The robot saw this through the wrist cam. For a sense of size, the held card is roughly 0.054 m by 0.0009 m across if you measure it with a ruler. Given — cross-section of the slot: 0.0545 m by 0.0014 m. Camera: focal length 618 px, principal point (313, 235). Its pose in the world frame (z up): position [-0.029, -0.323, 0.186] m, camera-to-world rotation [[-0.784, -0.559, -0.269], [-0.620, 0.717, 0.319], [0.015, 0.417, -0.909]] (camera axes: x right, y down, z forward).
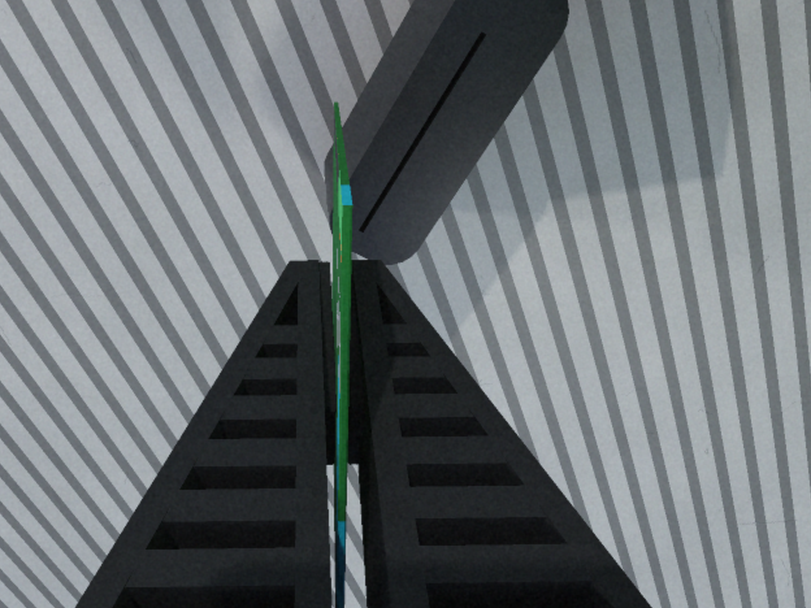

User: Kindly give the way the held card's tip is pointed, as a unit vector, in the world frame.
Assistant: [-0.10, 0.07, -0.99]
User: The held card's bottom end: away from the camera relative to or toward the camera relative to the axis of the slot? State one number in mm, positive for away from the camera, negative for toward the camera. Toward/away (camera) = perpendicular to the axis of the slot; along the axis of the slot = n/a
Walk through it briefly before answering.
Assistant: Tip at (334, 219), slot at (418, 139)
Gap along the axis ≈ 9.9 mm
Pushed straight in, it lands at (333, 204)
Its miss has a component of 34.9 px away from the camera
Scale that way ≈ 3.89 px/mm
Offset = 34.9 / 3.89 = 9.0 mm
Answer: 9.0
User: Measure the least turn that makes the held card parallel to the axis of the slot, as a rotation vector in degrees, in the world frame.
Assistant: [-4, -6, 0]
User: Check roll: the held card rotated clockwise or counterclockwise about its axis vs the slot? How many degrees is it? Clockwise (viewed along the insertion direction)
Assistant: 28° counterclockwise
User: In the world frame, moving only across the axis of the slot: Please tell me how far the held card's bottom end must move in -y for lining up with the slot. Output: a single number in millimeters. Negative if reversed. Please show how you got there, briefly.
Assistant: Move right ≈ 24.3 mm, along [-0.54, -0.84, 0.00]
Move away from the camera ≈ -9.0 mm, along [-0.84, 0.54, 0.00]
y: 24.3 × -0.84 + -9.0 × 0.54 = -25.3 mm
Answer: 25.3
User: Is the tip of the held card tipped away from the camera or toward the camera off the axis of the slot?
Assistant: away
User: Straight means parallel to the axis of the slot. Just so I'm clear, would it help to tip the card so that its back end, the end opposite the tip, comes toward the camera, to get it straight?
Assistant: No
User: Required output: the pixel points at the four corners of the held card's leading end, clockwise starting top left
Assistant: (334, 108), (338, 108), (335, 319), (332, 319)
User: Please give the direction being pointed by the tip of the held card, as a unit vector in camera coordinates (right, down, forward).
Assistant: [0.02, -0.31, 0.95]
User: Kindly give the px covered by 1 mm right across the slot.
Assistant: 4.3
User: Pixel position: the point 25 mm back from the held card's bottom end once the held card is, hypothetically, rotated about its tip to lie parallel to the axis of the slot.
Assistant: (340, 270)
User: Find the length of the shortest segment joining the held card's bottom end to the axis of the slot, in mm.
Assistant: 25.9
